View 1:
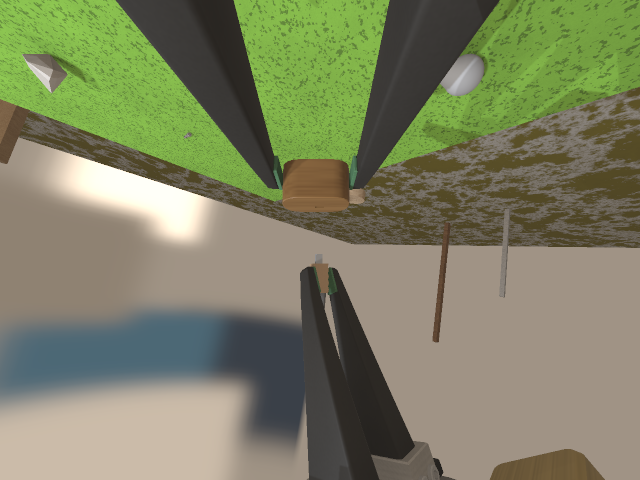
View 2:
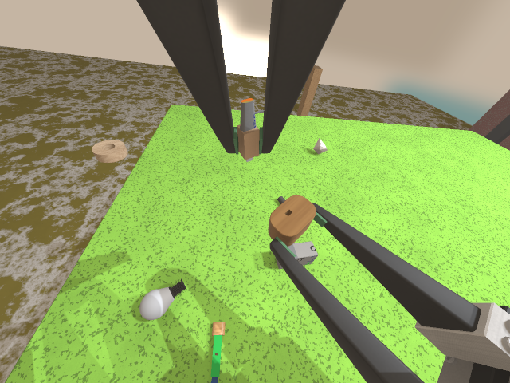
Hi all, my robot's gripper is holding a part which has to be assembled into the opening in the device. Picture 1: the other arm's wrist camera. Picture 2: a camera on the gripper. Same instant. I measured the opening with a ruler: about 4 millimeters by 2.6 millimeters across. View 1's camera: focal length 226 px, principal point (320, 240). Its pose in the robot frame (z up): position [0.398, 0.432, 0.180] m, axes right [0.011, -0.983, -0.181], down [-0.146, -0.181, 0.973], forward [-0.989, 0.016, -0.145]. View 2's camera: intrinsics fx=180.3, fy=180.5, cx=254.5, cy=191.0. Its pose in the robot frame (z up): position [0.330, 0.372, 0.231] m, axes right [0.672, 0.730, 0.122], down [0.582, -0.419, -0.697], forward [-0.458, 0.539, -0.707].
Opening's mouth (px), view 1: (319, 207)
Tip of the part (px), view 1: (318, 254)
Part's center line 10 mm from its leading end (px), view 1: (318, 272)
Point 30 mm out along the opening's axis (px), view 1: (319, 277)
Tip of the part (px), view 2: (248, 160)
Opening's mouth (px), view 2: (288, 212)
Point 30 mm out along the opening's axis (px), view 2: (299, 178)
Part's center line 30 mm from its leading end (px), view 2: (247, 110)
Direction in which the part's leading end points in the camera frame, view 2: [-0.01, 0.59, 0.81]
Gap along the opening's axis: 16 mm
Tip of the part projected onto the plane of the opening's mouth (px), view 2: (249, 178)
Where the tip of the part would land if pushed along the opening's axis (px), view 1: (318, 226)
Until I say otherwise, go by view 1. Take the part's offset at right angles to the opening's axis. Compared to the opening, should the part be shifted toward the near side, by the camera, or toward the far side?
Toward the near side, 34 mm.
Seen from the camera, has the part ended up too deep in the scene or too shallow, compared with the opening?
Too deep
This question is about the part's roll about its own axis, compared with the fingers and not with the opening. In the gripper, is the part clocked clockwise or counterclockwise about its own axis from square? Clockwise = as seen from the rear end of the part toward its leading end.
Counterclockwise
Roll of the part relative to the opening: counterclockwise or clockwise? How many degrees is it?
Hard to tell from this view: somewhere between 37 degrees clockwise and 1 degree clockwise. I'd look again from closer, or from another side.
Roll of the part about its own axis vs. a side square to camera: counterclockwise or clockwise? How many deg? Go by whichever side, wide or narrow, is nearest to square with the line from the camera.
Unclear from this view: probably between 45 degrees clockwise and 26 degrees counterclockwise. A closer look or another angle would help.
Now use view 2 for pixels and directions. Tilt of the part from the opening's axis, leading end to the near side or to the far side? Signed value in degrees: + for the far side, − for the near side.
0
